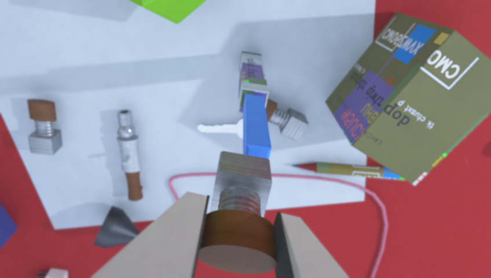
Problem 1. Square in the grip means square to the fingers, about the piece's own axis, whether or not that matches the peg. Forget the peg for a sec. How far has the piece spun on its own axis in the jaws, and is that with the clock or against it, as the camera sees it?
4 degrees against the clock
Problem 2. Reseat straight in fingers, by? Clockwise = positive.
+4°
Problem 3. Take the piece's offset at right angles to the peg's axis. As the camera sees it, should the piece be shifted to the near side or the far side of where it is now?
the near side
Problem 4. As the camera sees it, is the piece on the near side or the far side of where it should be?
the far side
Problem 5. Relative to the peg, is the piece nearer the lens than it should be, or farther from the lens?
Farther
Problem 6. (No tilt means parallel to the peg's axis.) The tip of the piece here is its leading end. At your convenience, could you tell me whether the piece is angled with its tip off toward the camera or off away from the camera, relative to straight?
Away
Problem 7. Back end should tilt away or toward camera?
away
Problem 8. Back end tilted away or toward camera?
toward
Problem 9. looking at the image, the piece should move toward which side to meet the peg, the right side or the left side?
the right side
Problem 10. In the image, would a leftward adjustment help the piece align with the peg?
No
